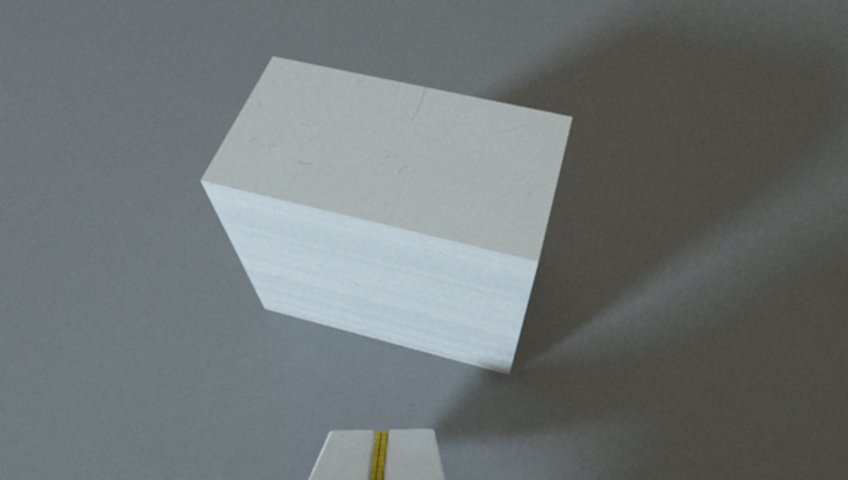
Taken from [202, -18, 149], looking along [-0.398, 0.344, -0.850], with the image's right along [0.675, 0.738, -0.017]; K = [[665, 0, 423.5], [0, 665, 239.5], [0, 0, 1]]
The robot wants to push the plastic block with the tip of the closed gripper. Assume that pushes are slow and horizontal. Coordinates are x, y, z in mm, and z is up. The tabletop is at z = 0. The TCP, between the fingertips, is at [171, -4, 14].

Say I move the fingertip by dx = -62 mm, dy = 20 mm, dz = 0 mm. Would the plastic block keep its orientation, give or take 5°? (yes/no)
no

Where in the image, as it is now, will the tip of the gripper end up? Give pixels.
[281, 211]

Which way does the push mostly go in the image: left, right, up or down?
up

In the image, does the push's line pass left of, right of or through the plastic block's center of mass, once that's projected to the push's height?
Left of it

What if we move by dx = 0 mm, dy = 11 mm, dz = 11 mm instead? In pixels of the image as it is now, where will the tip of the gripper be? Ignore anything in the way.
[424, 401]
